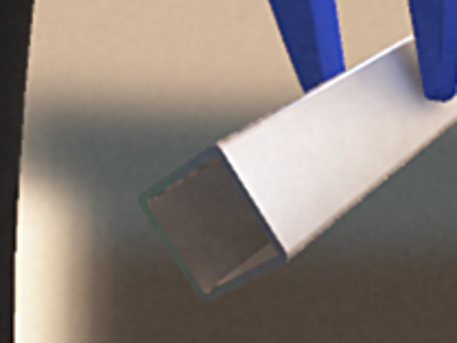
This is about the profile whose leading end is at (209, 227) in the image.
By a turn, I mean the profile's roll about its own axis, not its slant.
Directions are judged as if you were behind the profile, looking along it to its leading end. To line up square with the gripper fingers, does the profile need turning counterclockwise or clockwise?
Counterclockwise
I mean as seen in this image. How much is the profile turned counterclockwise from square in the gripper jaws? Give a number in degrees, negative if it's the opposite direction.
12
